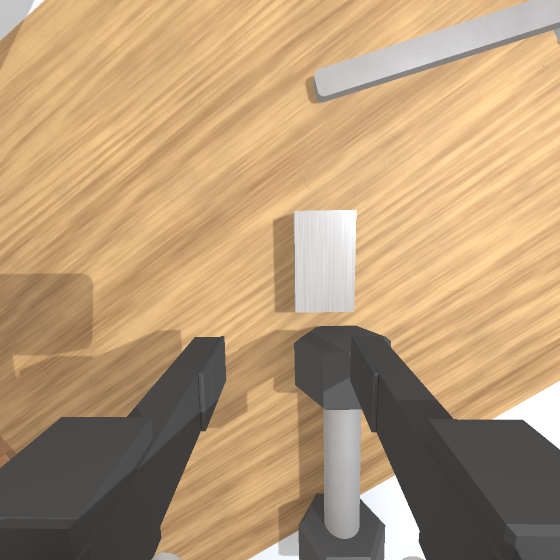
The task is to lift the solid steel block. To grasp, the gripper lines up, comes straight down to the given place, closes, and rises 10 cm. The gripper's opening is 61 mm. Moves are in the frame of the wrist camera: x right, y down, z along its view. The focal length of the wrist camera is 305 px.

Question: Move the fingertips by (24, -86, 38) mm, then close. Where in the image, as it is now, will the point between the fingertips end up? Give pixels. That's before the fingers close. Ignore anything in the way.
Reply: (324, 201)

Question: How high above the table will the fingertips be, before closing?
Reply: 16 mm

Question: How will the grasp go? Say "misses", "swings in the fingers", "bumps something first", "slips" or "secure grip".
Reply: secure grip
